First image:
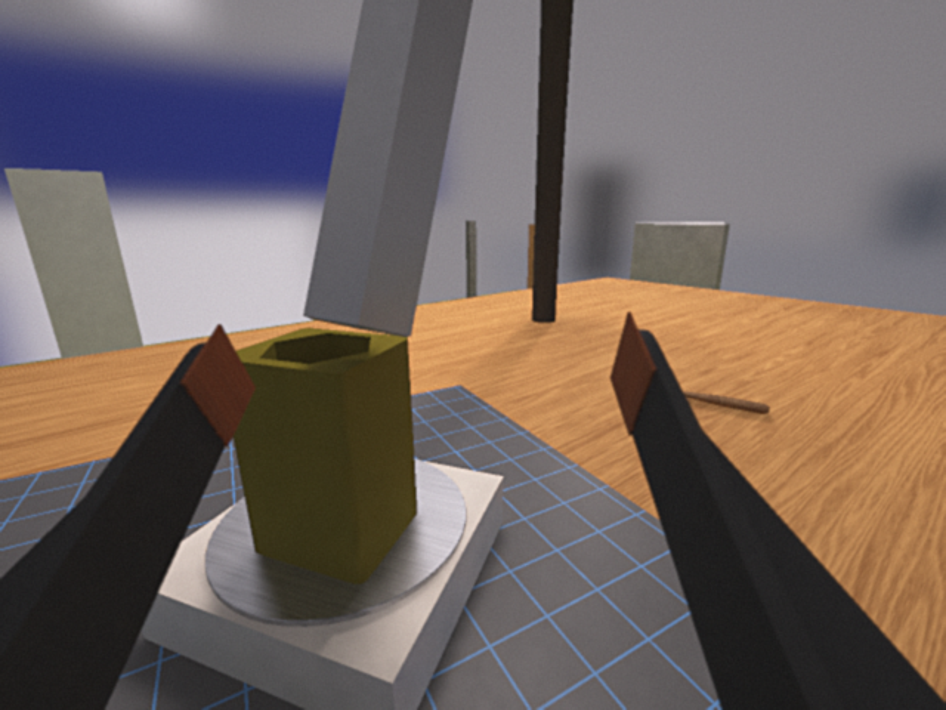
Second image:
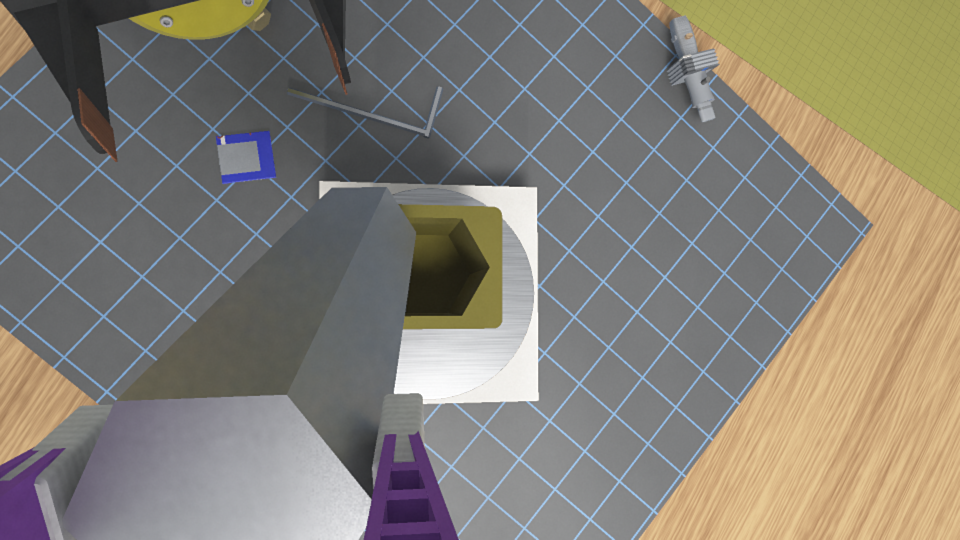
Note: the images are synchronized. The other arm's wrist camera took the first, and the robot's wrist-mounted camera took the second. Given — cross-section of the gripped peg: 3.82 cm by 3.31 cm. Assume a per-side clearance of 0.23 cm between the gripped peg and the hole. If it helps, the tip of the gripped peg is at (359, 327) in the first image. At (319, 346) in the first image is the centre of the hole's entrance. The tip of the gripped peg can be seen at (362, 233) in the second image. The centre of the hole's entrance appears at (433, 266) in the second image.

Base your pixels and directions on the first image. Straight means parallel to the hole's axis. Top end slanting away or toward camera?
away

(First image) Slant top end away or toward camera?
toward

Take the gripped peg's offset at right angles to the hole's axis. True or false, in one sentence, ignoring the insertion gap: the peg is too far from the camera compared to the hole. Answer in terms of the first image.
False, it is not too far from the camera.

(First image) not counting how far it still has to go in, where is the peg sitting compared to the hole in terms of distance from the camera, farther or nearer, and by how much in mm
nearer, 25 mm

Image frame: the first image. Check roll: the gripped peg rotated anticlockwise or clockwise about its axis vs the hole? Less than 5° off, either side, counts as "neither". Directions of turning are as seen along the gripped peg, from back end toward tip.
neither

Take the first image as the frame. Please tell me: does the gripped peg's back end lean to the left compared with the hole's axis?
No

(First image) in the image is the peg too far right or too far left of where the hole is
too far right
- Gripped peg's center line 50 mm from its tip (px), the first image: (386, 180)
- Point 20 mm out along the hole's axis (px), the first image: (313, 294)
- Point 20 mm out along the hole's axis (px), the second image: (437, 263)
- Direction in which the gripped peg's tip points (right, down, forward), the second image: [-0.07, -0.31, 0.95]
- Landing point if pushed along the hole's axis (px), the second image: (364, 237)
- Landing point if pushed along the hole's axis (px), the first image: (362, 361)

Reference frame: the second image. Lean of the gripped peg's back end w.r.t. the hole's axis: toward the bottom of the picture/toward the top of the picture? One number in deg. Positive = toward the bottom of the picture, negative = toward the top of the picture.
21.2

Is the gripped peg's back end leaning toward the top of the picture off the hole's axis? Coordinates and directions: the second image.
No
